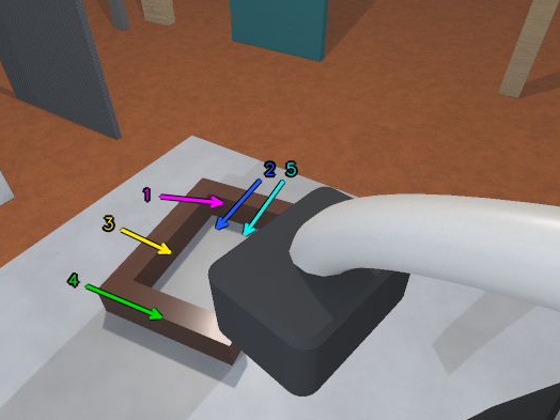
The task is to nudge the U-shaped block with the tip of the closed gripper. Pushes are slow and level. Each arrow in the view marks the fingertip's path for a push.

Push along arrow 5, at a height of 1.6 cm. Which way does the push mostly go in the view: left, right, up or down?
down

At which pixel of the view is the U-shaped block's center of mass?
[198, 251]

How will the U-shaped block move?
It slides, and turns clockwise by about 15° (seen from above).
